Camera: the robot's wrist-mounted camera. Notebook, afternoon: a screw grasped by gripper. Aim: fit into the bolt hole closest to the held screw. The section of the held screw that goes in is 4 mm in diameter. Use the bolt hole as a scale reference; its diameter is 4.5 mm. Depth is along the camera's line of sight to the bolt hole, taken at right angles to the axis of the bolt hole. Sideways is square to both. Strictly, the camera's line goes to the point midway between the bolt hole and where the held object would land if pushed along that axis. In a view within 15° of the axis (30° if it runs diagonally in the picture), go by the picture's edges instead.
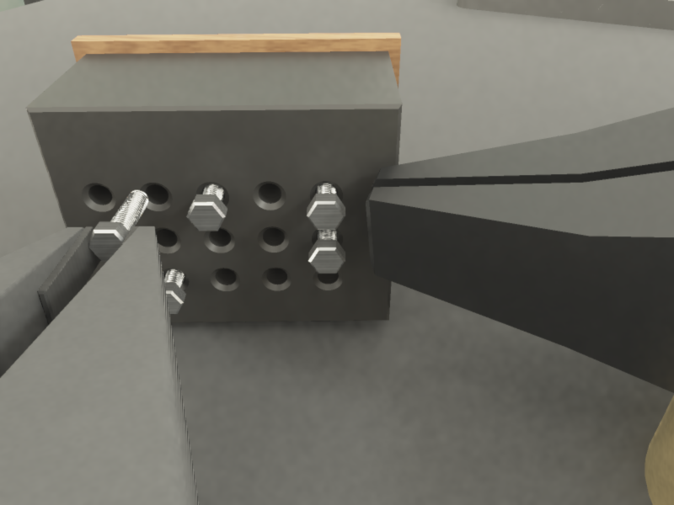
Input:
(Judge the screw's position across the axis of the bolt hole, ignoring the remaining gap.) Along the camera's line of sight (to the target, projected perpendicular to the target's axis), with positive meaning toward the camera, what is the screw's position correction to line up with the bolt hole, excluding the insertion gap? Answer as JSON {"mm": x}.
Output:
{"mm": 2}

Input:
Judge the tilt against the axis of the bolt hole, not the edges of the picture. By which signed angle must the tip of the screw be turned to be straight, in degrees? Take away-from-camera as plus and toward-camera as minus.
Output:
-4°

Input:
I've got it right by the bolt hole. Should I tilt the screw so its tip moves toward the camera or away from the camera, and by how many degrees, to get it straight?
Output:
Tip toward the camera, 4°

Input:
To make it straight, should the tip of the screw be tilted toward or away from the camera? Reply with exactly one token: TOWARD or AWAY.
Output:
TOWARD

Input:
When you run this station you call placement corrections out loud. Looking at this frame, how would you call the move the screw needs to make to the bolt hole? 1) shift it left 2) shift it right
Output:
2

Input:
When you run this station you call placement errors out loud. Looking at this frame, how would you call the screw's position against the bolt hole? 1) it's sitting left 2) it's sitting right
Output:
1

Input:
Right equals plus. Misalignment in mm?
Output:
-3 mm

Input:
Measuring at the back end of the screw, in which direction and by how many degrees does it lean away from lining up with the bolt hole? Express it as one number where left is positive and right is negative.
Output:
+2°
